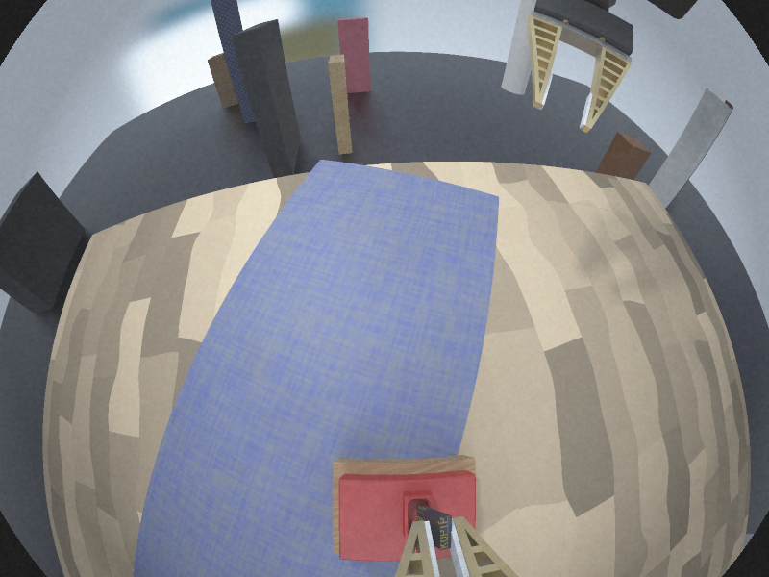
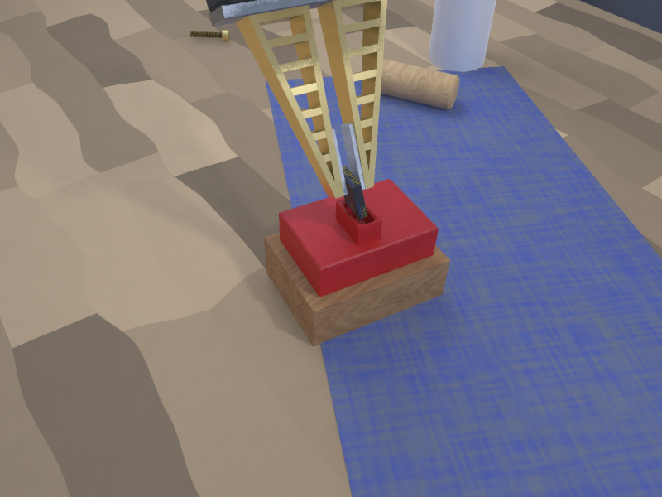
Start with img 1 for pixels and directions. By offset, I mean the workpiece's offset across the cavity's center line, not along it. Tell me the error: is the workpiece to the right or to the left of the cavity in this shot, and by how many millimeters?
To the right, 1 millimeter

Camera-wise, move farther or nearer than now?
Nearer

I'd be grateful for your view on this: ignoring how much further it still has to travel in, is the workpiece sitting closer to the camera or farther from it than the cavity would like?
farther

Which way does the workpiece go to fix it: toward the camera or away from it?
Toward the camera, 1 mm.

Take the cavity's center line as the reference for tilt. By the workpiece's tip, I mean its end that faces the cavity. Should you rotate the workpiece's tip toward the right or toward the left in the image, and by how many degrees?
Toward the right, 15.9°

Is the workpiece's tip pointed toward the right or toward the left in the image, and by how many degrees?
Toward the left, 15.9°
